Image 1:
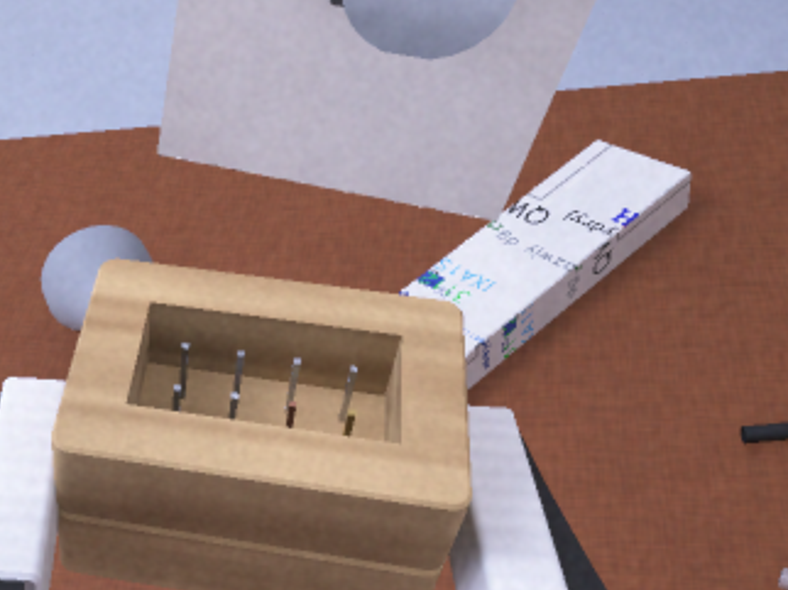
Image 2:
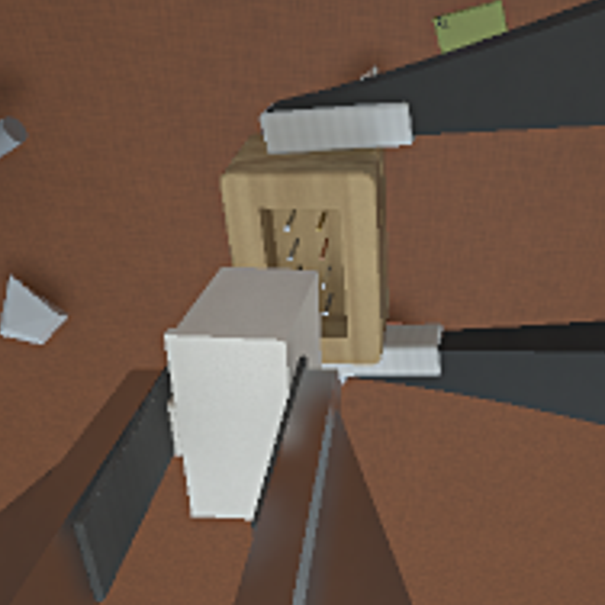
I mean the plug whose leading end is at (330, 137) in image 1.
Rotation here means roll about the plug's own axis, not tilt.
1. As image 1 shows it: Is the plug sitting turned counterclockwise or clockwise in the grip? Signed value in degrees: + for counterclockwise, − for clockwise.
-2
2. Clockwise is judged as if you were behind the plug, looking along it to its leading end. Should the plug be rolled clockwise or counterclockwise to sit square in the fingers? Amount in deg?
2° counterclockwise
